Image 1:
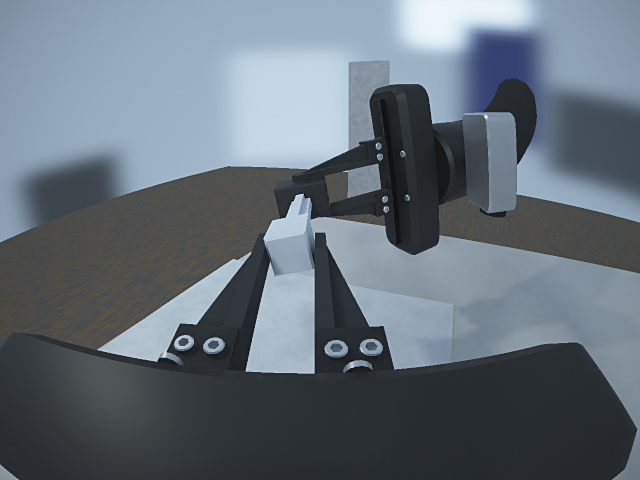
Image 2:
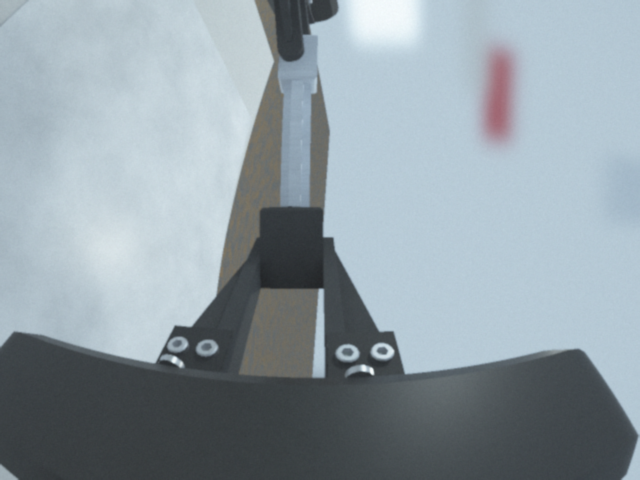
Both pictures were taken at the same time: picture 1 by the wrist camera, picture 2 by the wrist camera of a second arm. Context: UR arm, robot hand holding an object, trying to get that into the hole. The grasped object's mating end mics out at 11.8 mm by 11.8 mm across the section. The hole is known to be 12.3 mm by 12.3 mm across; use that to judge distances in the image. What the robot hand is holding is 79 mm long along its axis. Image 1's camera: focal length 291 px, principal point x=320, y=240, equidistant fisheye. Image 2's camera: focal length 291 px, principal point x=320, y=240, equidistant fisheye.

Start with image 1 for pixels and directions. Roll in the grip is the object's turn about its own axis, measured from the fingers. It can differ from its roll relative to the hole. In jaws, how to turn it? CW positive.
+12°
